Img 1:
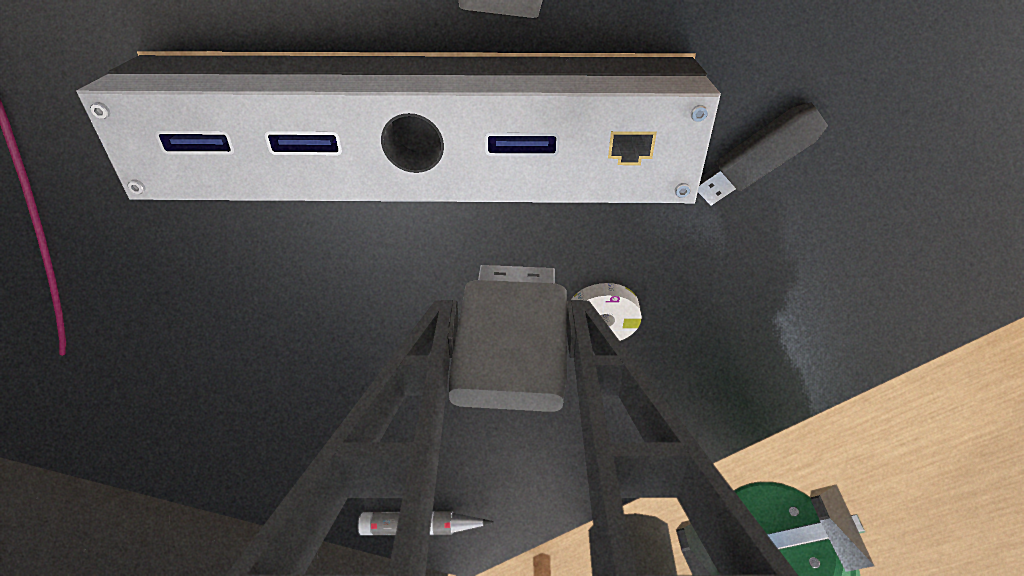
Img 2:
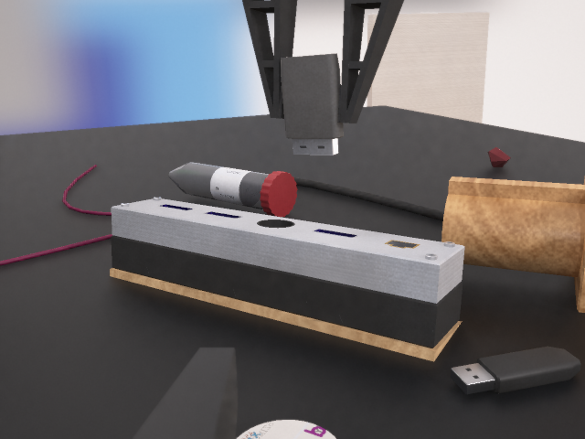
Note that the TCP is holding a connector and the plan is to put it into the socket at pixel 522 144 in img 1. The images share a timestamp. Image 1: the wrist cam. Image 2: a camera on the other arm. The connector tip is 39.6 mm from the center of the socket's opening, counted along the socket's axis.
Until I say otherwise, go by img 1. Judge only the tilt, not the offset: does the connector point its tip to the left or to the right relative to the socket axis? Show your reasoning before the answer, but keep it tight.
Tip at (517, 272)
30 mm back along its center line: (509, 358)
If it were straight, that would be at (516, 349)
The difference has a component of 7.2 px to the left
At about 4.23 px/mm, that's 7.2 / 4.23 = 1.7 mm
Its rear end leans asin(1.7 / 30) = 3° that way, so its tip points to the right
Final answer: right
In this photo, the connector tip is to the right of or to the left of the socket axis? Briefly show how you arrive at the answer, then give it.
Tip at (517, 272), socket at (522, 144)
Gap along the axis ≈ 39.6 mm
Pushed straight in, it lands at (518, 201)
Its miss has a component of 3.6 px to the left
Scale that way ≈ 3.1 px/mm
Offset = 3.6 / 3.1 = 1.2 mm
Final answer: left
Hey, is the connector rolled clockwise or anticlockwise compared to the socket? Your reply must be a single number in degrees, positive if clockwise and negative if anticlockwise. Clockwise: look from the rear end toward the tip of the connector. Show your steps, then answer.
Across its tip, its midline runs from (480, 270) to (554, 274)
Matched to the socket, that would run from (480, 270) to (554, 274)
So it's rolled about 0°
Final answer: 0
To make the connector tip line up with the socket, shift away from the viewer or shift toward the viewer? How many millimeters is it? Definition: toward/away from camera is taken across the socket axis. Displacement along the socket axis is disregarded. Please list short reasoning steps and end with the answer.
Img 1: tip at (517, 272), socket at (522, 144)
Img 2: tip at (315, 153), socket at (335, 233)
Let g be the gap along the axis, d the offset away from img 1's camera, and s the offset to the right in img 1
s ≈ -1.2 mm
In img 1 it looks 34.3 mm out along the axis: 0.4 g + 0.92 d + 0.01 s = 34.3
In img 2 it looks 34.5 mm out along the axis: 0.97 g - 0.21 d - 0.1 s = 34.5
Solving: g = 39.8 mm, d = 20.0 mm
Final answer: toward, 20.0 mm
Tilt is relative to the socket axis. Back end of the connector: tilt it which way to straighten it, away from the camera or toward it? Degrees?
Toward the camera, 7°
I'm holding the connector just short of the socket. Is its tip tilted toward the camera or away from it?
Toward the camera.
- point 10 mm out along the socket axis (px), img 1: (522, 158)
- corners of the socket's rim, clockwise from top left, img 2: (313, 231), (318, 229), (357, 235), (352, 237)
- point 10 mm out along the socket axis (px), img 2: (336, 212)
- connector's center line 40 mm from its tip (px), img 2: (308, 59)
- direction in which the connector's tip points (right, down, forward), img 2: [0.08, 0.96, 0.28]
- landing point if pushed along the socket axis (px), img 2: (312, 241)
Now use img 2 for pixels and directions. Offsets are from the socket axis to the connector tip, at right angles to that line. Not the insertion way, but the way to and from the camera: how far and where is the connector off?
17.3 mm too close to the camera
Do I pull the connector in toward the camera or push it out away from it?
Push it out away from the camera, 17.3 mm.
